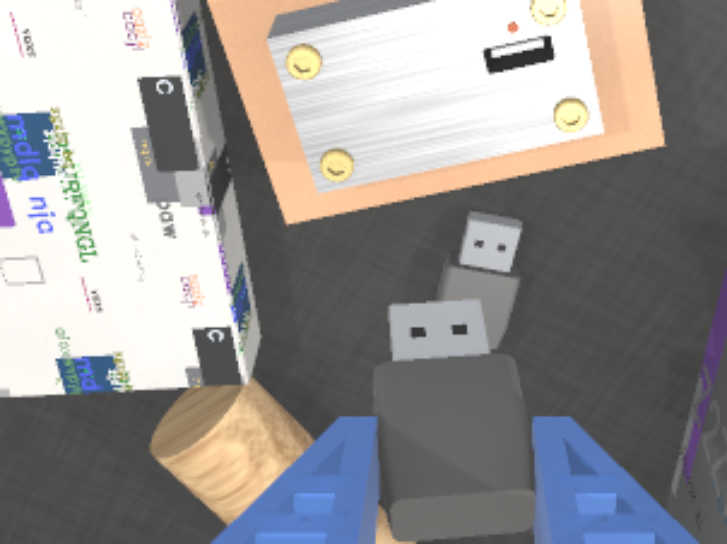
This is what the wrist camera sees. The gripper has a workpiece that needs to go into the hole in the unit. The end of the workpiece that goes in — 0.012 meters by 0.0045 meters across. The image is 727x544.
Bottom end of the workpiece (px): (434, 313)
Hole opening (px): (519, 54)
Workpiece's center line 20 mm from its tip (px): (450, 428)
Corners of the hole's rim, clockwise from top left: (482, 49), (550, 33), (555, 59), (488, 74)
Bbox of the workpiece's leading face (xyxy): [388, 297, 480, 328]
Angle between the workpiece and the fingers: 16°
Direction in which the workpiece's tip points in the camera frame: [-0.11, -0.62, 0.77]
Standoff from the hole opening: 72.1 mm
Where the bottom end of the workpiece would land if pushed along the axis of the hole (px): (441, 97)
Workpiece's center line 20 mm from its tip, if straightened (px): (431, 408)

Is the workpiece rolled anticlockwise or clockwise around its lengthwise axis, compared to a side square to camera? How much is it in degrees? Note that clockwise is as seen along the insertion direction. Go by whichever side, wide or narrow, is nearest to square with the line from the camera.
6° clockwise

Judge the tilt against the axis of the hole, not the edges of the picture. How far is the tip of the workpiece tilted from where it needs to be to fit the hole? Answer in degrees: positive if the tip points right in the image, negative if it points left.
-6°

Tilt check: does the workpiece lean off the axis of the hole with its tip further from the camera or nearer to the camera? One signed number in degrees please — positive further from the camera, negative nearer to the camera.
-10

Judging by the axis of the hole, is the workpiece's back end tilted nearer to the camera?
No

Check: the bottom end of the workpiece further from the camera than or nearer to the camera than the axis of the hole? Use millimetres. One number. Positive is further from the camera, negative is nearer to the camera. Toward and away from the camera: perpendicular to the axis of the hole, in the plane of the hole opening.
7.6

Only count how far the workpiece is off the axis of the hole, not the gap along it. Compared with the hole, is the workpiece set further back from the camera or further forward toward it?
Further back

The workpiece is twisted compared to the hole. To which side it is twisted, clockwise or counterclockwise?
Clockwise

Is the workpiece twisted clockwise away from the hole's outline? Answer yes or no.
Yes
